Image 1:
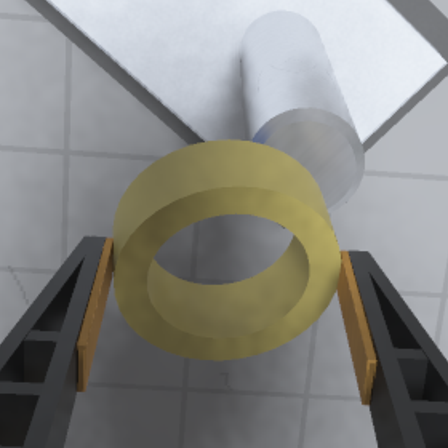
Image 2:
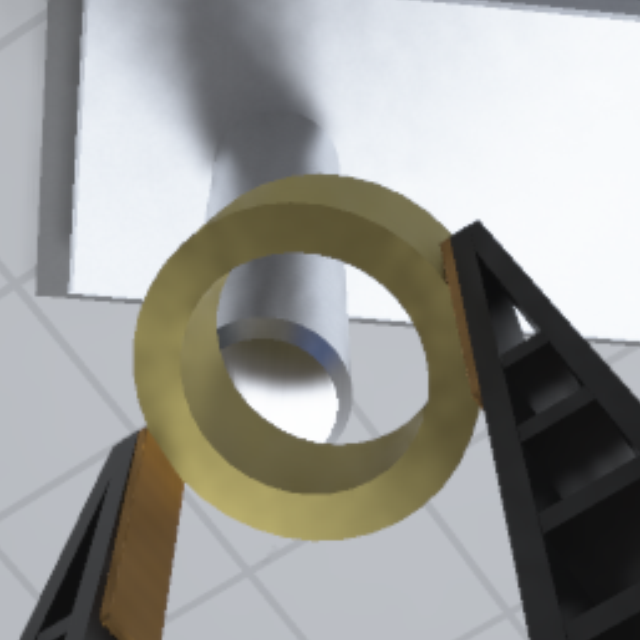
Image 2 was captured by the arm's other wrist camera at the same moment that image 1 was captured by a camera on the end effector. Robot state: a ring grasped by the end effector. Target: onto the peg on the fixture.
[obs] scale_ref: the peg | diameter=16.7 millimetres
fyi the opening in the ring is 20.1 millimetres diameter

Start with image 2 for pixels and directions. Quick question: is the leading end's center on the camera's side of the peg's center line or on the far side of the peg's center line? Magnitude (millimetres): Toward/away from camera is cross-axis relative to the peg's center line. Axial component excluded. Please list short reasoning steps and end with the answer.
Image 2: leading end at x=330, y=333, peg at x=262, y=405
Image 1: leading end at x=220, y=227, peg at x=306, y=168
Let g be the gap along the axis, d the offset away from image 2's camera, and s the offset to the right in image 2
s ≈ 5.8 mm
In image 2 it looks -6.3 mm out along the axis: 0.49 g + 0.87 d - 0.04 s = -6.3
In image 1 it looks 5.3 mm out along the axis: 0.38 g - 0.57 d - 0.73 s = 5.3
Solving: g = 7.9 mm, d = -11.4 mm
Final answer: 11.4 mm to the camera's side
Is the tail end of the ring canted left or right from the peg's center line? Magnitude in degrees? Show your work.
Leading end at x=330, y=333
10 mm back along its center line: x=302, y=375
If it were straight, that would be at x=331, y=390
The difference has a component of 29.5 px left
At about 12.73 px/mm, that's 29.5 / 12.73 = 2.3 mm
Its tail end leans asin(2.3 / 10) = 13° that way, so its leading end points right
Final answer: 13° left
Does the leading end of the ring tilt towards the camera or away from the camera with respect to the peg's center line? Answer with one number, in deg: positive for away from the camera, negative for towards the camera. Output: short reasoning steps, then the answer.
Leading end at x=330, y=333
10 mm back along its center line: x=302, y=375
If it were straight, that would be at x=331, y=390
The difference has a component of 12.7 px towards the camera
At about 11.36 px/mm, that's 12.7 / 11.36 = 1.1 mm
Its tail end leans asin(1.1 / 10) = 6° that way, so its leading end points away from the camera
Final answer: 6
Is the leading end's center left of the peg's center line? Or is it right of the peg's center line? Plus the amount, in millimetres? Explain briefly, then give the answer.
Leading end at x=330, y=333, peg at x=262, y=405
Gap along the axis ≈ 8.0 mm
Pushed straight on, it lands at x=328, y=293
Its miss has a component of 63.9 px right
Scale that way ≈ 10.97 px/mm
Offset = 63.9 / 10.97 = 5.8 mm
Final answer: 5.8 mm right
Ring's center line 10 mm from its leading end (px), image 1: x=229, y=278
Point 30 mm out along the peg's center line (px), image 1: x=328, y=271
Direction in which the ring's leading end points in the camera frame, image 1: [-0.14, -0.53, 0.84]
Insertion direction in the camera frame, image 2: [-0.03, -0.32, 0.95]
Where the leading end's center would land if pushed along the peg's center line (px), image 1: x=221, y=202
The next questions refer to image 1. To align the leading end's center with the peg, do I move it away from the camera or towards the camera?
Towards
